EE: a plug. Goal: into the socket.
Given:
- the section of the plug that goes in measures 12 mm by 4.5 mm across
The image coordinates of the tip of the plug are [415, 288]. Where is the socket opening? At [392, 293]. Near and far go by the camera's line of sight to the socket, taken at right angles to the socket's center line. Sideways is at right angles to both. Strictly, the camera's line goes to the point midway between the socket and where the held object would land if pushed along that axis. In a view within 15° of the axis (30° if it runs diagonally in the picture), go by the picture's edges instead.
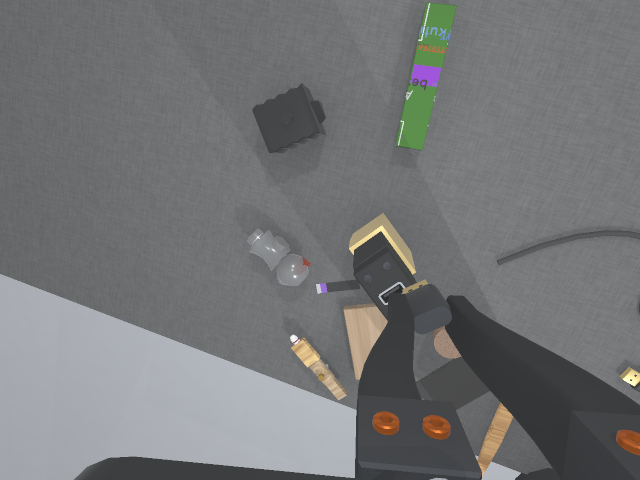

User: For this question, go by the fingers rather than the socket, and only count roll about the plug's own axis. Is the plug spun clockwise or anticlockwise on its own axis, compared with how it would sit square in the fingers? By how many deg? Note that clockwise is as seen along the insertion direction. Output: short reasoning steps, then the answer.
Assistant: Across its leading end, its midline runs from [404, 293] to [427, 283]
Square in the fingers, that would run from [402, 287] to [428, 288]
So it's rolled about 28° anticlockwise
So: Anticlockwise, 28°
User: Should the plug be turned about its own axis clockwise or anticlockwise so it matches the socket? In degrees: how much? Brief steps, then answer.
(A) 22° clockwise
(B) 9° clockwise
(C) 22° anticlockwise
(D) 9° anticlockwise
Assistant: Across its leading end, its midline runs from [404, 293] to [427, 283]
Matched to the socket, that would run from [405, 295] to [426, 281]
So it's rolled about 9° clockwise
So: D
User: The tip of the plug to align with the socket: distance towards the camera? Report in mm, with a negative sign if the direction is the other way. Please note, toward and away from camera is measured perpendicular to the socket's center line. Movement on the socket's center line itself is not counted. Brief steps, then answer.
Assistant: Leading end at [415, 288], socket at [392, 293]
Gap along the axis ≈ 19.4 mm
Pushed straight in, it lands at [409, 277]
Its miss has a component of 9.5 px nearer to the camera
Scale that way ≈ 1.8 px/mm
Offset = 9.5 / 1.8 = 5.3 mm
So: -5.3
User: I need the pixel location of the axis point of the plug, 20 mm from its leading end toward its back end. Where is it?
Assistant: [423, 303]
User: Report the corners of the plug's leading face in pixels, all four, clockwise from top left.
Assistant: [401, 289], [425, 279], [429, 287], [406, 297]
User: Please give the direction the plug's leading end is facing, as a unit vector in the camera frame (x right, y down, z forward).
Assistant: [0.10, -0.19, 0.98]
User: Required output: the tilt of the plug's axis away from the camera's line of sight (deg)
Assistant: 21°
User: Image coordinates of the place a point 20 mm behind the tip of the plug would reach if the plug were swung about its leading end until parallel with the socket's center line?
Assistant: [423, 302]
